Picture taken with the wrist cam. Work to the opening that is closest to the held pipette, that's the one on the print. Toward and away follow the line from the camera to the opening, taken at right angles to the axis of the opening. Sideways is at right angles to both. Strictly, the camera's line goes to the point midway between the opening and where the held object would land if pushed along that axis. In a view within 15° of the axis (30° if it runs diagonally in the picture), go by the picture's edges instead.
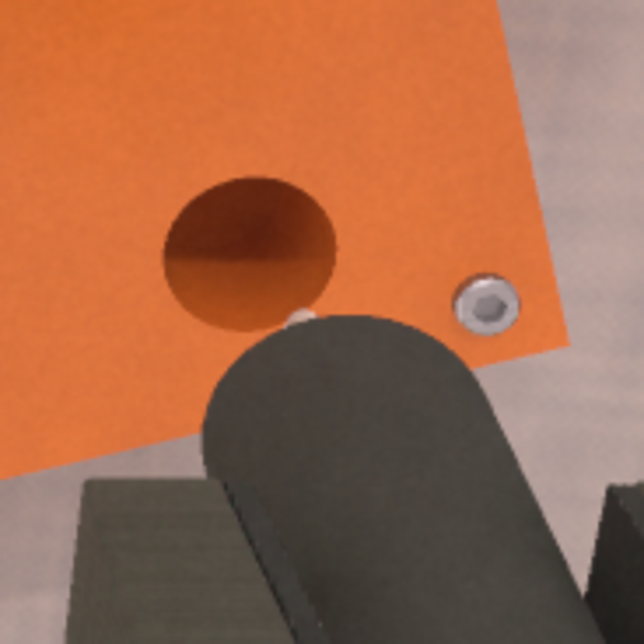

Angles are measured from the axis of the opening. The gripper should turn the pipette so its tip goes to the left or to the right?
So the tip goes to the left.
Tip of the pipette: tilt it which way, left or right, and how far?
5° to the left
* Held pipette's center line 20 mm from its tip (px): (357, 471)
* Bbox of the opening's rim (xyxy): [163, 177, 336, 331]
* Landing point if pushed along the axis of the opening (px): (229, 198)
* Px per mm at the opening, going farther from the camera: 11.9
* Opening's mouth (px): (249, 255)
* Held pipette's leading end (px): (303, 325)
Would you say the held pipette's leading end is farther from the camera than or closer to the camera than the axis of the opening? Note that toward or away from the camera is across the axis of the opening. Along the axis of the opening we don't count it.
Closer
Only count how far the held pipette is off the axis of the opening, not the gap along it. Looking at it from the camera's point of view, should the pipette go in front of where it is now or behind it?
behind
